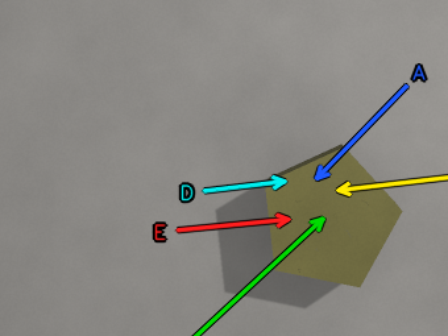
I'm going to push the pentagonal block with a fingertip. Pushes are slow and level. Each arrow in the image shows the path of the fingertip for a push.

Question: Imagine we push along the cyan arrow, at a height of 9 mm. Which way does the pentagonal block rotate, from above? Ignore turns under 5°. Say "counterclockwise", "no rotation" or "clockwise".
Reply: clockwise

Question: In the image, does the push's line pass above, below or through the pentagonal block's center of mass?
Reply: Above it

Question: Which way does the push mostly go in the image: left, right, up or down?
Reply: right

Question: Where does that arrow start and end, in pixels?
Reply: From (204, 190) to (284, 181)
